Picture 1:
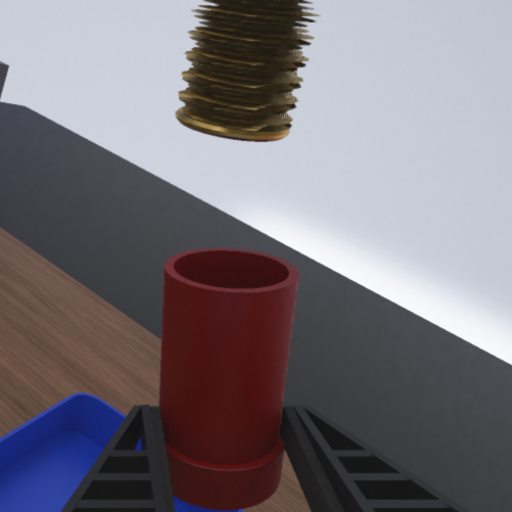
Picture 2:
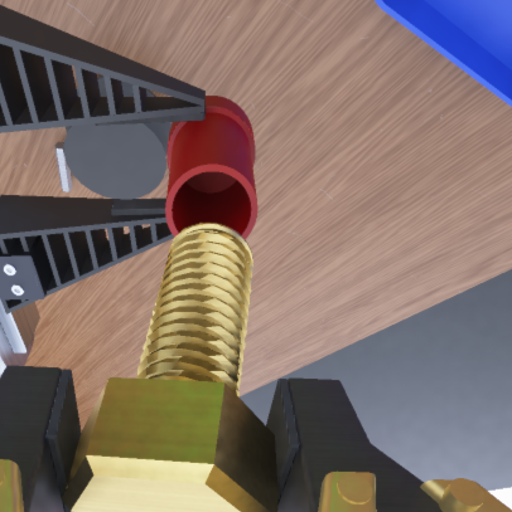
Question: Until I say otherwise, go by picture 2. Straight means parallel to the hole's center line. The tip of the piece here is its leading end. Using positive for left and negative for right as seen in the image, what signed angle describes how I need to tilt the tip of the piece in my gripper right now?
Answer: 7°

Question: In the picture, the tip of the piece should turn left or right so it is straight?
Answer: left

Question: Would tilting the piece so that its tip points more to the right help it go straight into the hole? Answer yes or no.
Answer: no

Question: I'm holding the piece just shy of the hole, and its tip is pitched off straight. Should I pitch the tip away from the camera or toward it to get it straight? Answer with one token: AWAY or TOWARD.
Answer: AWAY

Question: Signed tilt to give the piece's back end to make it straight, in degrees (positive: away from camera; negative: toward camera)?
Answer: -6°

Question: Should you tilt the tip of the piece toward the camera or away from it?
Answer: away

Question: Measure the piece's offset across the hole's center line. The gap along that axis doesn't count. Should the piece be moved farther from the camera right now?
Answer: Yes

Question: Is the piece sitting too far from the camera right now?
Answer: No
